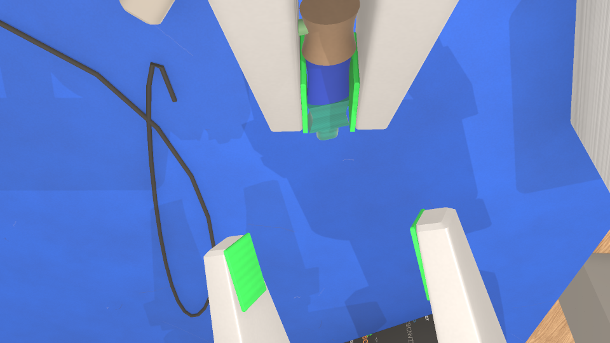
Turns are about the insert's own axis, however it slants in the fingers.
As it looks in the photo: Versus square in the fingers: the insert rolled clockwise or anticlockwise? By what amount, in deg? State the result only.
12° anticlockwise
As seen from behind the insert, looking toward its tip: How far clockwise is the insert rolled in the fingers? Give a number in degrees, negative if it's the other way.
-12
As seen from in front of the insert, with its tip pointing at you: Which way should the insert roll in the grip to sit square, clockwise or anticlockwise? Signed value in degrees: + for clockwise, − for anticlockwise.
-12
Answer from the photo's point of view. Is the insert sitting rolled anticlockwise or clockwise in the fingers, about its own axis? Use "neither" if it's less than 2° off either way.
Anticlockwise
